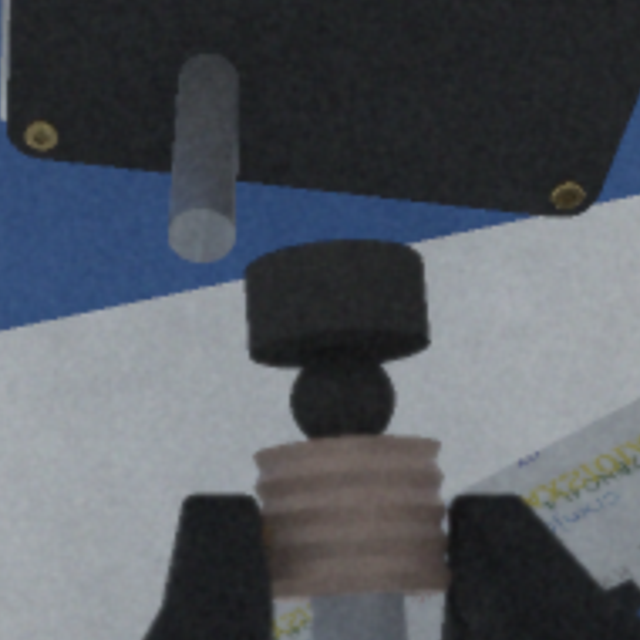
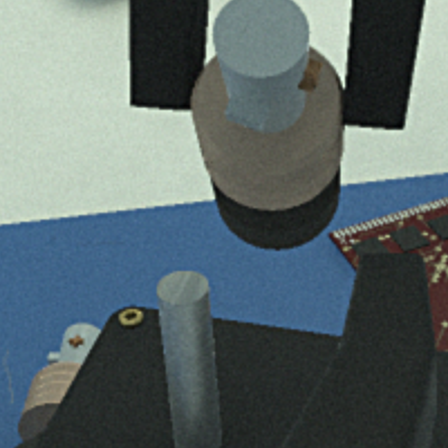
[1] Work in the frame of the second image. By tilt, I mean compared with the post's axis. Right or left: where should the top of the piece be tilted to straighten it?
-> right
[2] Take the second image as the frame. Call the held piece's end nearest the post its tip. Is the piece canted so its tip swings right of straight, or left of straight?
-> Right
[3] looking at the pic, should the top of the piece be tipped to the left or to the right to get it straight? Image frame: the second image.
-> right
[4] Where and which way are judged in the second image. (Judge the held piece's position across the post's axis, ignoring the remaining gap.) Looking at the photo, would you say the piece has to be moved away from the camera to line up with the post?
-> No
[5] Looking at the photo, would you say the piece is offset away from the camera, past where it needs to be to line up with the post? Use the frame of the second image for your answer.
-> Yes
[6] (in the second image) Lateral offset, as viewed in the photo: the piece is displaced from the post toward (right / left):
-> Right
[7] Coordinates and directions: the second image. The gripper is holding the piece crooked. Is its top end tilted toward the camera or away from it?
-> toward
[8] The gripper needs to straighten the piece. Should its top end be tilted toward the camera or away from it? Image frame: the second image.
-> away
